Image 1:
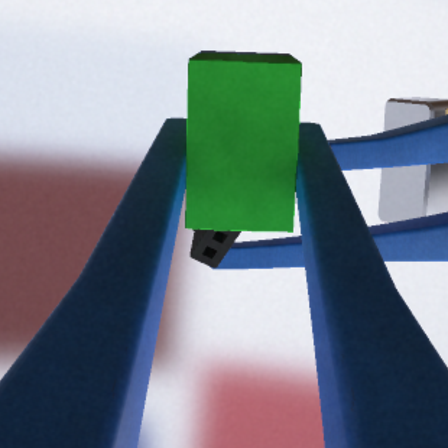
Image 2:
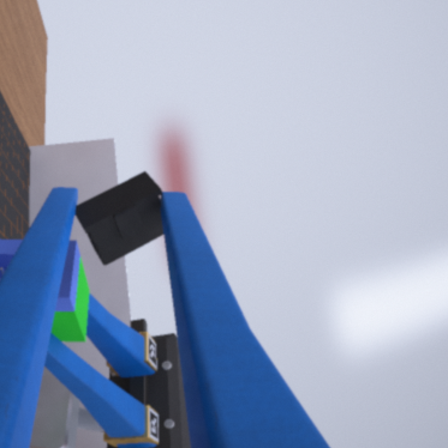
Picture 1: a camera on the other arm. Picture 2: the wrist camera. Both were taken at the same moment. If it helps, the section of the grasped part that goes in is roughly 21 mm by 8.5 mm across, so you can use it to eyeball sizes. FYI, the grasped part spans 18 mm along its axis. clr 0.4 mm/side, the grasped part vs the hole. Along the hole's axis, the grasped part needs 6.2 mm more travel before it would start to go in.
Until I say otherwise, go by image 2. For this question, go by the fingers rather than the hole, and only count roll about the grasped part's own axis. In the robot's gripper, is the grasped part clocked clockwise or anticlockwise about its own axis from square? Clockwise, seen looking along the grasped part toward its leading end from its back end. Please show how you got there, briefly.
Across its leading end, its midline runs from (98, 257) to (161, 223)
Square in the fingers, that would run from (95, 244) to (166, 235)
So it's rolled about 27° anticlockwise
Answer: Anticlockwise
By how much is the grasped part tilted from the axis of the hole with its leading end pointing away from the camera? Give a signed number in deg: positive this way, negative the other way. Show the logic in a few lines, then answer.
Leading end at (130, 240)
10 mm back along its center line: (122, 218)
If it were straight, that would be at (128, 217)
The difference has a component of 1.3 px further from the camera
At about 2.76 px/mm, that's 1.3 / 2.76 = 0.5 mm
Its back end leans asin(0.5 / 10) = 3° that way, so its leading end points nearer to the camera
Answer: -3
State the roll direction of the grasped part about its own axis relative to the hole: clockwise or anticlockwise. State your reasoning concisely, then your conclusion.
Across its leading end, its midline runs from (98, 257) to (161, 223)
Matched to the hole, that would run from (95, 244) to (166, 235)
So it's rolled about 27° anticlockwise
Answer: Anticlockwise
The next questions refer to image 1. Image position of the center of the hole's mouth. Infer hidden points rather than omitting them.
(243, 120)
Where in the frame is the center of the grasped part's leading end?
(219, 237)
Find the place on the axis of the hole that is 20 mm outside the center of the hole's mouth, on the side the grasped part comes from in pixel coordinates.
(243, 107)
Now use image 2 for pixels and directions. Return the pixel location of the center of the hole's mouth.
(18, 266)
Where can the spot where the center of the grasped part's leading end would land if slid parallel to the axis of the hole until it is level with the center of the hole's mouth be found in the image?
(132, 252)
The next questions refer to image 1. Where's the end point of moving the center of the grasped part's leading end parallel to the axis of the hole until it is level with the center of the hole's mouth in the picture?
(218, 246)
